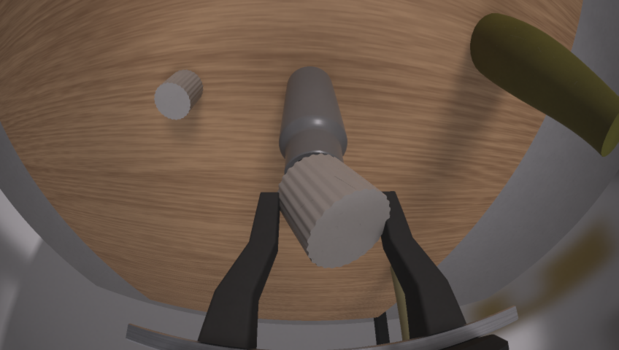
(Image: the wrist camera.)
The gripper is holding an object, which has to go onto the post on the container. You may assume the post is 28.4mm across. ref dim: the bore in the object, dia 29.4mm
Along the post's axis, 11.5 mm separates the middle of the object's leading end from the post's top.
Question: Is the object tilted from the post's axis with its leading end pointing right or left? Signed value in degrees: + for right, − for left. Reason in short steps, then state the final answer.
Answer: Leading end at (314, 190)
20 mm back along its center line: (338, 217)
If it were straight, that would be at (315, 230)
The difference has a component of 23.1 px right
At about 2.77 px/mm, that's 23.1 / 2.77 = 8.3 mm
Its back end leans asin(8.3 / 20) = 25° that way, so its leading end points left
Final answer: -25

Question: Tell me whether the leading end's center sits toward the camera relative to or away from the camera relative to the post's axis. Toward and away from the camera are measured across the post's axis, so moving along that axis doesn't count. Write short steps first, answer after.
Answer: Leading end at (314, 190), post at (314, 175)
Gap along the axis ≈ 11.5 mm
Pushed straight on, it lands at (313, 172)
Its miss has a component of 3.9 px toward the camera
Scale that way ≈ 1.61 px/mm
Offset = 3.9 / 1.61 = 2.4 mm
Final answer: Toward

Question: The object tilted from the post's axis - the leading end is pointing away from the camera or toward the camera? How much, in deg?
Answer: Away, 13°
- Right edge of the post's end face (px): (344, 174)
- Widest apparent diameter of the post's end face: 59 px
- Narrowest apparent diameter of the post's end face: 43 px
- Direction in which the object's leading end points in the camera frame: [-0.39, -0.42, 0.82]
